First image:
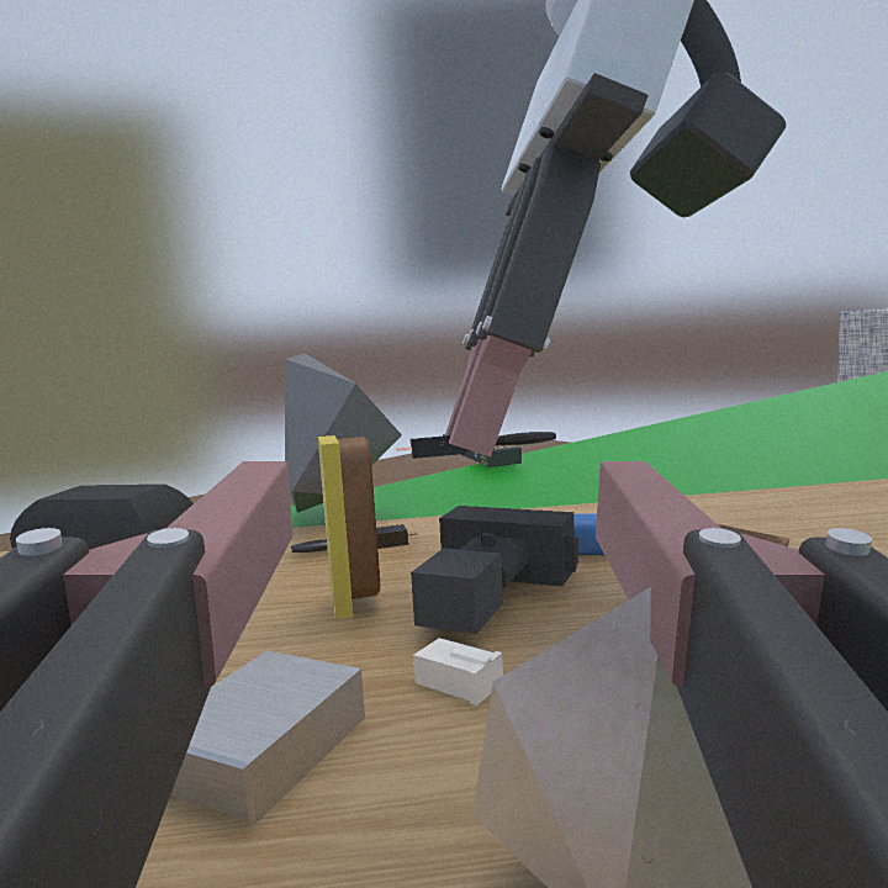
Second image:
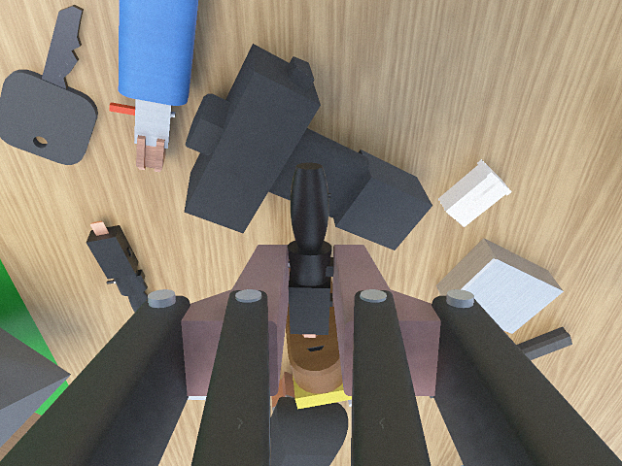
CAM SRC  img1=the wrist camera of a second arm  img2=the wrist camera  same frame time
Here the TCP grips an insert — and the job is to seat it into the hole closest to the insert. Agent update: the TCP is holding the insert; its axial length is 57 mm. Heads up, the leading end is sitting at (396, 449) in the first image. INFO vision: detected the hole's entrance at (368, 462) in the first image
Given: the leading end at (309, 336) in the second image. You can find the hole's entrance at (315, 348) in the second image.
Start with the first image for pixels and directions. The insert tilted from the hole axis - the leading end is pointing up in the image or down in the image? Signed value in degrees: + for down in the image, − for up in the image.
0
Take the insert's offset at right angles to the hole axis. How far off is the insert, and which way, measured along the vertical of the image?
3.4 mm toward the top
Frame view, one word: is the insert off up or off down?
up
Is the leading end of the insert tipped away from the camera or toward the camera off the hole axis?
Away
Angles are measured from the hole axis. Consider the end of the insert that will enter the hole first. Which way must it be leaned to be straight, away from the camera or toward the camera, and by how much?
Toward the camera, 7°
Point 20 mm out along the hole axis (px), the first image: (424, 456)
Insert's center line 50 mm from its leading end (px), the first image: (534, 437)
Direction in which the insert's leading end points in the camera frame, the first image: [-0.99, 0.09, -0.10]
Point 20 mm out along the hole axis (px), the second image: (307, 305)
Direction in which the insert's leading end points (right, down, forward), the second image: [0.00, 0.77, 0.63]
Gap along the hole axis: 10.5 mm
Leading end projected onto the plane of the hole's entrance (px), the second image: (314, 357)
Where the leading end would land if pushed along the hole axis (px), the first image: (367, 452)
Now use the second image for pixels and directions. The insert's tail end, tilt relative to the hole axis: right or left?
Right
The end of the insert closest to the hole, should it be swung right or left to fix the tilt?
It should be swung right.
